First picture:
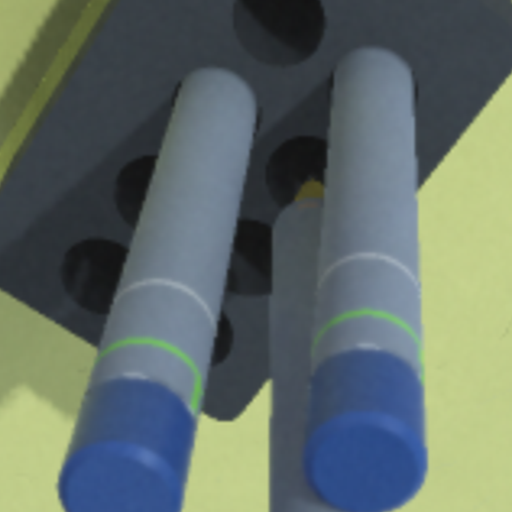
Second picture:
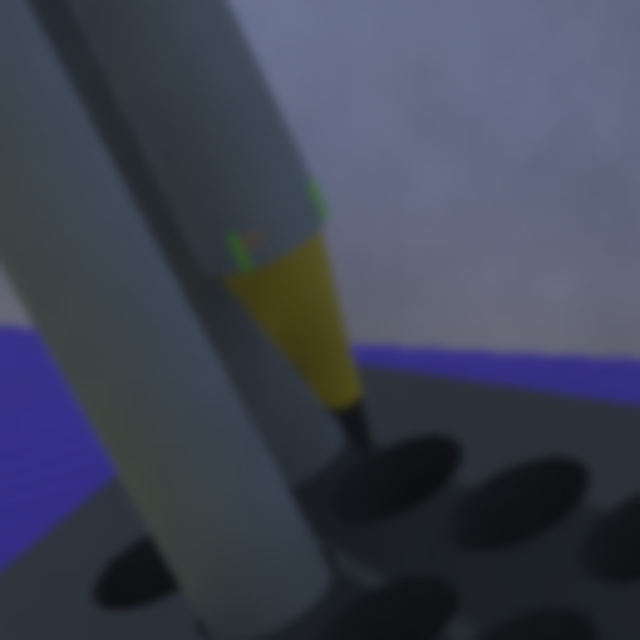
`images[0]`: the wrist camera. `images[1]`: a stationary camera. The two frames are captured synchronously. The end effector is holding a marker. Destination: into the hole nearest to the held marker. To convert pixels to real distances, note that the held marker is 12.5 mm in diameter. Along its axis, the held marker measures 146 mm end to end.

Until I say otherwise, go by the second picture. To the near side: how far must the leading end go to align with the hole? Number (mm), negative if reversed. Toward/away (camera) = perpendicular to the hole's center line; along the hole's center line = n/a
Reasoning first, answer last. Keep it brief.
The second picture: leading end at (367, 449), hole at (395, 478)
The first picture: leading end at (312, 177), hole at (308, 178)
Let g be the gap along the axis, d the offset away from the second picture's camera, and s the offset to the right in the second picture
s ≈ -1.1 mm
In the second picture it looks 3.6 mm out along the axis: 0.89 g + 0.45 d = 3.6
In the first picture it looks 0.5 mm across the axis (right is positive): 0.85 d + 0.52 s = 0.5
Solving: g = 3.4 mm, d = 1.3 mm
Answer: 1.3
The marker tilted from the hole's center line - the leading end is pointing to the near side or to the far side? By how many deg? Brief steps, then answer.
If it were straight, the marker would be seen about 64° from end-on
It's seen about 67° from end-on
Its rear end leans 67 - 64 = 3° to the far side, so its leading end points to the near side
Answer: near side, 3°
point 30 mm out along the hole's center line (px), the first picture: (300, 259)
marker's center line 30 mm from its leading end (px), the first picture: (315, 259)
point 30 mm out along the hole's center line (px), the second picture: (257, 208)
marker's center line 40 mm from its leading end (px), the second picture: (182, 69)
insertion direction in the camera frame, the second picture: [0.40, 0.78, 0.48]
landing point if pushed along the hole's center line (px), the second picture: (382, 478)
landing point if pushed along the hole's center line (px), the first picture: (313, 169)
